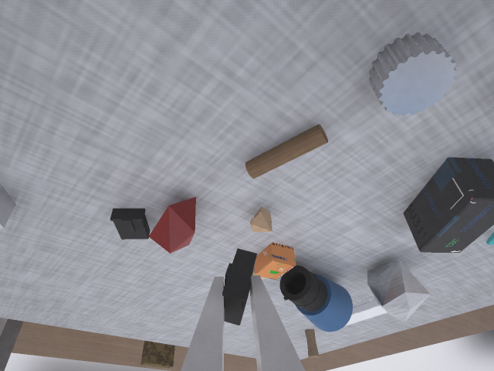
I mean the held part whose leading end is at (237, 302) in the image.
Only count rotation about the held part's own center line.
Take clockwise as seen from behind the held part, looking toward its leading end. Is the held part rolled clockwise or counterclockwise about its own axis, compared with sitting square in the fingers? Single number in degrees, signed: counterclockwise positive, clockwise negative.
-18

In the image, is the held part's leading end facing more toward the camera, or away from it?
Away

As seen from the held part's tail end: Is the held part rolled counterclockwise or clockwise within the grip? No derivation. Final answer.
Clockwise
